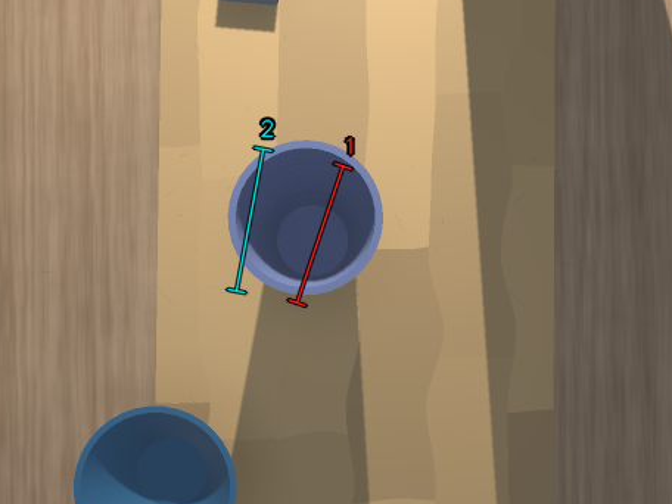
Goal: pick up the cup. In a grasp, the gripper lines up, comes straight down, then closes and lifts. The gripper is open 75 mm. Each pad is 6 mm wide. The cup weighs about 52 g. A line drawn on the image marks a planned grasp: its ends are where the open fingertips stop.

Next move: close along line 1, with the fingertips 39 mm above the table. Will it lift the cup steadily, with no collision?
Yes
